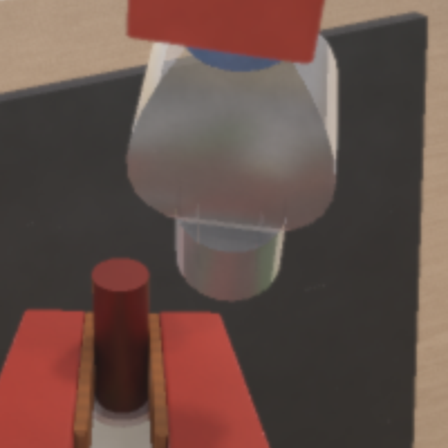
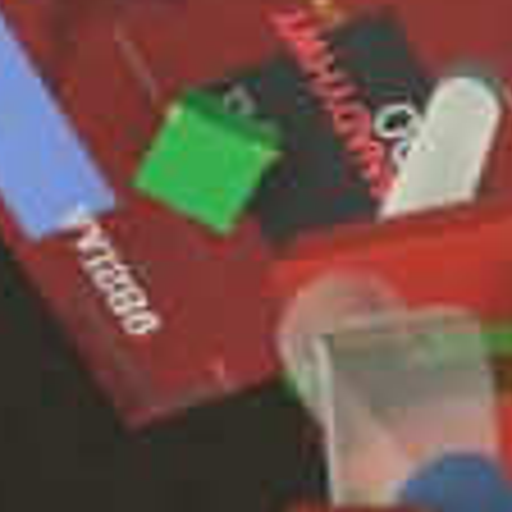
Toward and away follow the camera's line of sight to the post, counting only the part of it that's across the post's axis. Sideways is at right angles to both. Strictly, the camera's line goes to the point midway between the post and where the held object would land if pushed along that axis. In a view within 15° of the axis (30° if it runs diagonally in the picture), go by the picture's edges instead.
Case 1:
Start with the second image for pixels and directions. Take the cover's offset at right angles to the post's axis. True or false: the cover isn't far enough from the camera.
True

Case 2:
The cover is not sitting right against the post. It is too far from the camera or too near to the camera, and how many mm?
Too near to the camera, by 14 mm.

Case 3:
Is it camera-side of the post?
Yes.

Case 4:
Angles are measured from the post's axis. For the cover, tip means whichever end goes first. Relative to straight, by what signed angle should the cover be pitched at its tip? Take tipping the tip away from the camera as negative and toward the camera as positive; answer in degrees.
+13°

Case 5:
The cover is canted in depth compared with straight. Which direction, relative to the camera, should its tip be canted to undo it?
Toward the camera

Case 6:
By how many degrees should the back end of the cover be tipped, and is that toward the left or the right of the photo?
22°, toward the left.

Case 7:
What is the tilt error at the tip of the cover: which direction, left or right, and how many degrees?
Left, 22°
